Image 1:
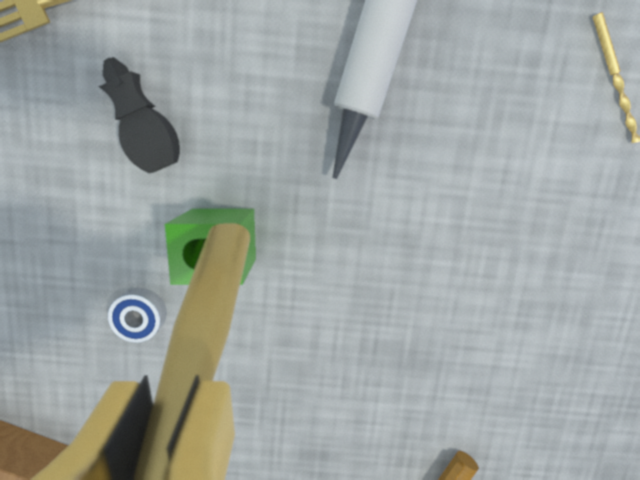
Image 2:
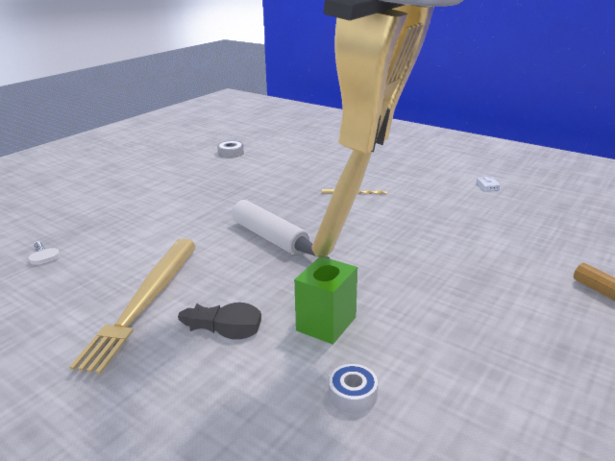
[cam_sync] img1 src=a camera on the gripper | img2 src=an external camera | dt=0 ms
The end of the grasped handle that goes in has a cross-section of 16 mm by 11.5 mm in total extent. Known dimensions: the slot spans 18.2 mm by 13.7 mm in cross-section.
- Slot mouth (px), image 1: [204, 254]
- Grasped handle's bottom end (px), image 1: [231, 231]
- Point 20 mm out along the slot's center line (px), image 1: [189, 270]
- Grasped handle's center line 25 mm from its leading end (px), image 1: [219, 270]
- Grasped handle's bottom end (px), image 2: [320, 253]
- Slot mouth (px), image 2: [326, 273]
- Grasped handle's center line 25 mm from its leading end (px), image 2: [333, 221]
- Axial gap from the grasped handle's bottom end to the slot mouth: 4.2 mm
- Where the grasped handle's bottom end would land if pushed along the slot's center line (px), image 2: [320, 258]
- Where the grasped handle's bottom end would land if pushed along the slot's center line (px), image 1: [233, 228]

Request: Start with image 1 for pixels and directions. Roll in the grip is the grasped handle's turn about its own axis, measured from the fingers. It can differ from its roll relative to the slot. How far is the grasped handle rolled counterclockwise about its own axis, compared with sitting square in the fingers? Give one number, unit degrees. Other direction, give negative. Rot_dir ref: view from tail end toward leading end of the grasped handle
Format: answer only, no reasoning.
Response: 0

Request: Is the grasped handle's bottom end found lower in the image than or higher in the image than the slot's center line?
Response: Higher

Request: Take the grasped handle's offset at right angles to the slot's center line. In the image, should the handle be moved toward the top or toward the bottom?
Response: Bottom

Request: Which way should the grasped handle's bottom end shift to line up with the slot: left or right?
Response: Left

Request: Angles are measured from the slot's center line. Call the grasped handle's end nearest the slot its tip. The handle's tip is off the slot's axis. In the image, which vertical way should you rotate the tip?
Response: Down

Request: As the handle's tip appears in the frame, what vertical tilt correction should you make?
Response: Tip tilted down

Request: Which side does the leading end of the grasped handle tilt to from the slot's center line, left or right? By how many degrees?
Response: 1° left

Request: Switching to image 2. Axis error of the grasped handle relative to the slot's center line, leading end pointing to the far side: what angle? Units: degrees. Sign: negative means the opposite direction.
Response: 9

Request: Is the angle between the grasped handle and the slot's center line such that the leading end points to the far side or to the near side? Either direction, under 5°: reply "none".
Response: Far side
